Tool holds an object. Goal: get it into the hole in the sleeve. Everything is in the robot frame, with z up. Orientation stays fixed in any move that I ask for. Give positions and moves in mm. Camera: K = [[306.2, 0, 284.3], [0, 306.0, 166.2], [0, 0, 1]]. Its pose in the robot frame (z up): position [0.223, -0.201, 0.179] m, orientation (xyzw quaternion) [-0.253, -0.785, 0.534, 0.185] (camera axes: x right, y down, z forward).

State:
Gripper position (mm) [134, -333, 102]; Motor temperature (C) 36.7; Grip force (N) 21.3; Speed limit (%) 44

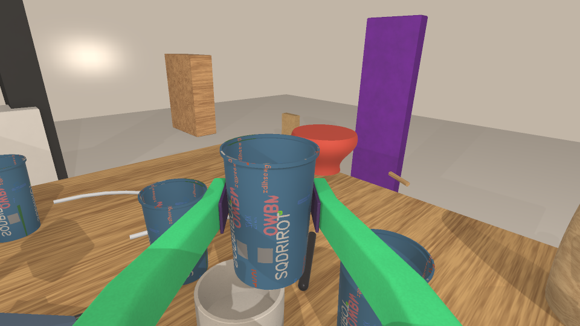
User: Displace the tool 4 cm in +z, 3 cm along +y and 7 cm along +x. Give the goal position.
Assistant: [204, -303, 142]

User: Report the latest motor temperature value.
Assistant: 36.7 C

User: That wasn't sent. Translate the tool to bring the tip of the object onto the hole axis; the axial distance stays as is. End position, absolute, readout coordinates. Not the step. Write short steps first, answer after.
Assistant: Now at [134, -333, 102]
Move by [12, -16, 0]
x: 134 + 12 = 146
y: -333 - 16 = -349
z: 102 + 0 = 102
So: [146, -349, 102]
